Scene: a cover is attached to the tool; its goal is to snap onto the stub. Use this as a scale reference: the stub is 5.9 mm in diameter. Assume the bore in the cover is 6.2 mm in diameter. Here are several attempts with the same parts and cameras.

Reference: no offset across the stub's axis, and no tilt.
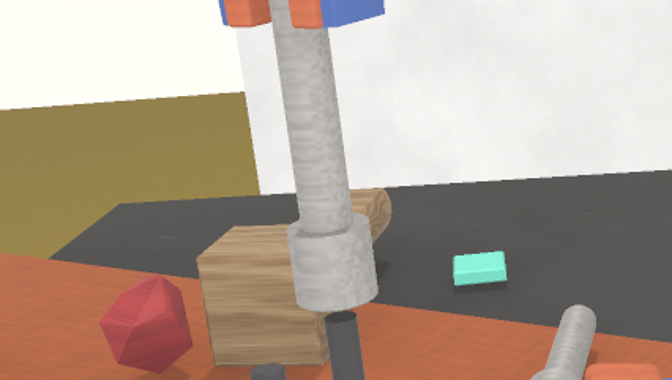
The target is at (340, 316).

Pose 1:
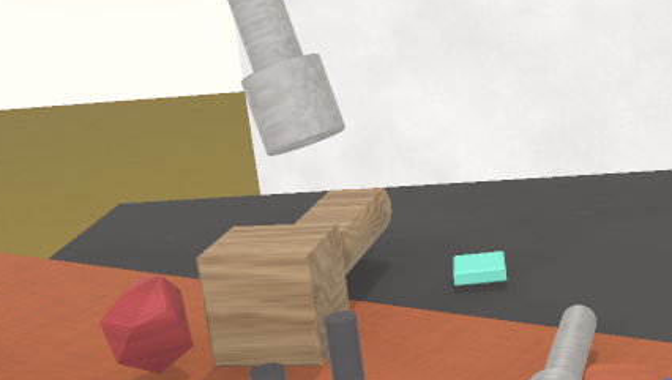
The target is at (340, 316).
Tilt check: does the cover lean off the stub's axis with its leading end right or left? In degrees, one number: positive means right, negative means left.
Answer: 12
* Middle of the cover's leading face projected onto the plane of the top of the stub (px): (330, 310)
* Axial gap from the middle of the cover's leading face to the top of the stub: 32 mm

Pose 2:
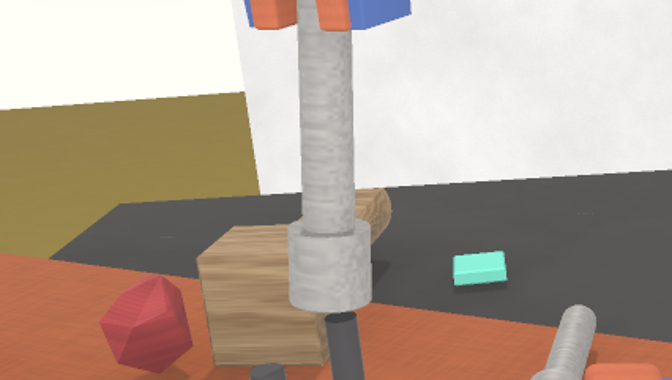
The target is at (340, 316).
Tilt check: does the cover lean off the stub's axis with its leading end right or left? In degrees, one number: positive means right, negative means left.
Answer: -6
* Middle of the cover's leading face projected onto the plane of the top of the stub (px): (333, 317)
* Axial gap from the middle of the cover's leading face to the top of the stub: 3 mm

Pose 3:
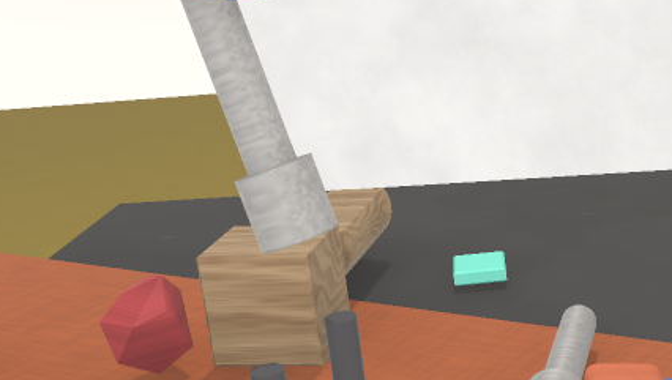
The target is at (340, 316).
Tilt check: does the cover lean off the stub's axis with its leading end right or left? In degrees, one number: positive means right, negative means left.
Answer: 13
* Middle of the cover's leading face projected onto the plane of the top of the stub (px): (310, 311)
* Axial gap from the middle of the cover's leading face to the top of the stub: 14 mm

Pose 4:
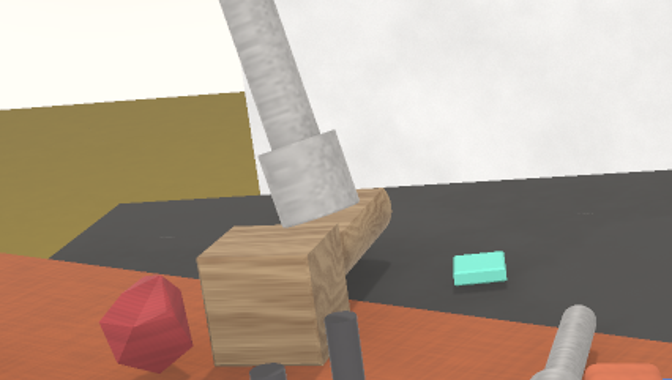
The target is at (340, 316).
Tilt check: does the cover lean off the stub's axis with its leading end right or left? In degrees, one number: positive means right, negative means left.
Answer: 11
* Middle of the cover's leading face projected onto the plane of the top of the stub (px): (334, 306)
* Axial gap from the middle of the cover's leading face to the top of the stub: 18 mm

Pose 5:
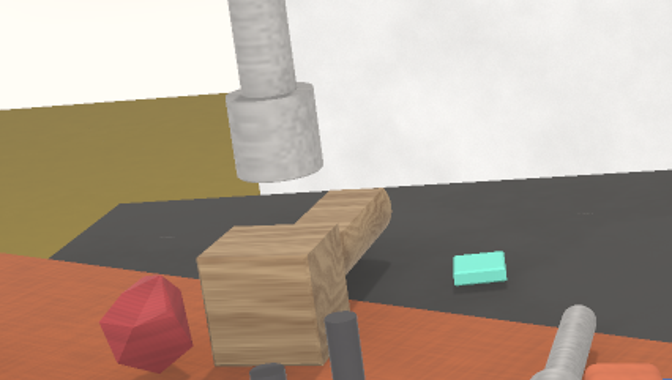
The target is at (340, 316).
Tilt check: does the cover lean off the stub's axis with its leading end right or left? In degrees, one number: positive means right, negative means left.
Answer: 0
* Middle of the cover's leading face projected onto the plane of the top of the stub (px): (304, 334)
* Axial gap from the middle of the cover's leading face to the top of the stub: 30 mm

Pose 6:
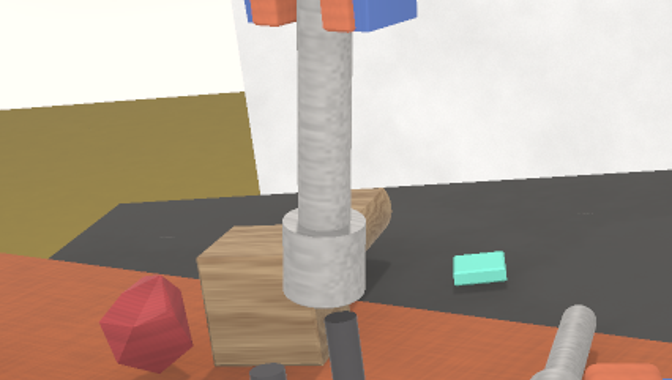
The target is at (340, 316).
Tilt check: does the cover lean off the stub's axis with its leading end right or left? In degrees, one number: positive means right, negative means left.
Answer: -7
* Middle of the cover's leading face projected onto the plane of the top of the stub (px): (327, 314)
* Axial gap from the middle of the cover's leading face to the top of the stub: 5 mm

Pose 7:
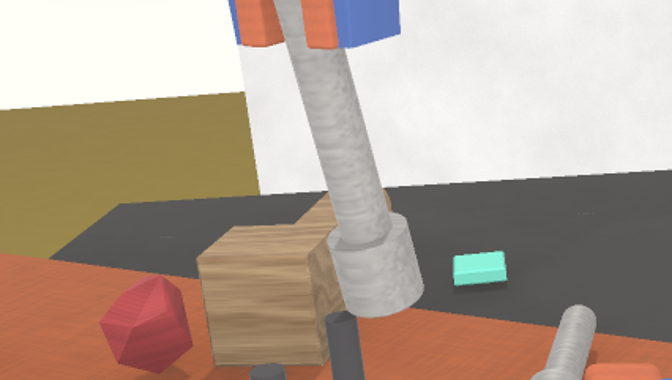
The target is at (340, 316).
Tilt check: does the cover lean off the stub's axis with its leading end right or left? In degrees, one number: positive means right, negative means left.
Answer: 7
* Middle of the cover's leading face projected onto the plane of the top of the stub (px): (386, 305)
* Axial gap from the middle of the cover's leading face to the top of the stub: 1 mm
